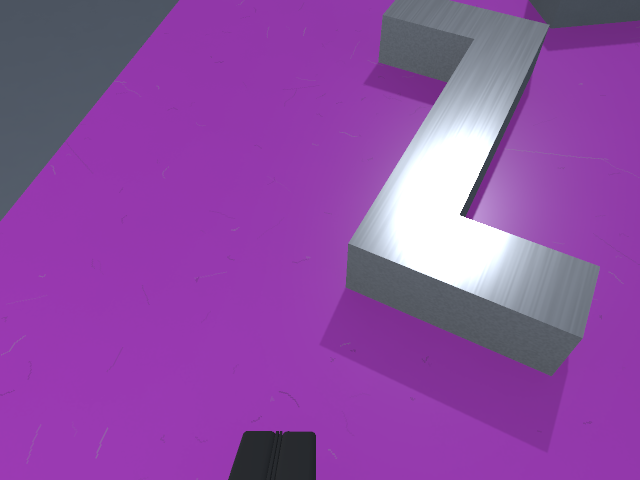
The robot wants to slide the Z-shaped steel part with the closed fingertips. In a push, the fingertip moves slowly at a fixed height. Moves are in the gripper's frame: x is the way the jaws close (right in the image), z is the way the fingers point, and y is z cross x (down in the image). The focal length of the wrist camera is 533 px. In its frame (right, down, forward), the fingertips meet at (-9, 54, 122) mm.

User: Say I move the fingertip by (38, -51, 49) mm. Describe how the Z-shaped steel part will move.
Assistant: It slides along with almost no turn.
